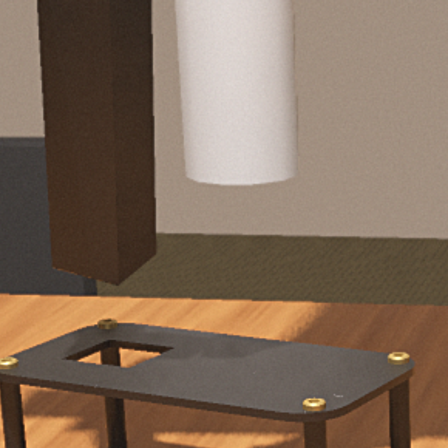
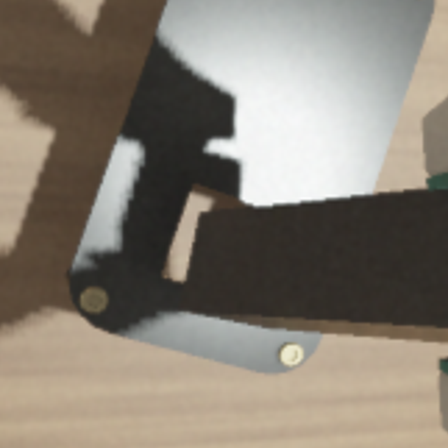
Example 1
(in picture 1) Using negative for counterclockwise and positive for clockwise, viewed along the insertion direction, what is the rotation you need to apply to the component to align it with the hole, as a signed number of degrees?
+4.3°
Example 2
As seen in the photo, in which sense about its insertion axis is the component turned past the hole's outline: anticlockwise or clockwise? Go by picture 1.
anticlockwise
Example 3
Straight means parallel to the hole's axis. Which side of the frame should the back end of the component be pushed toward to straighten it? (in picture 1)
Left
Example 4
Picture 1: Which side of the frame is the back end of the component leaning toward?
Right
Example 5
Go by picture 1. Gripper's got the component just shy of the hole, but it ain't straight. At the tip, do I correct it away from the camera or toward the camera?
Toward
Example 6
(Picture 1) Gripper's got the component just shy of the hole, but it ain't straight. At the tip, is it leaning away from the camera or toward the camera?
Away
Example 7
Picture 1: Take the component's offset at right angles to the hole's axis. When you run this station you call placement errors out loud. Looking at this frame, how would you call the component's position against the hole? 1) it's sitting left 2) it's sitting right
1
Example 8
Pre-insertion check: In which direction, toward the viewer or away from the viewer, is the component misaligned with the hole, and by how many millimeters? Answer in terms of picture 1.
Away from the viewer, 4 mm
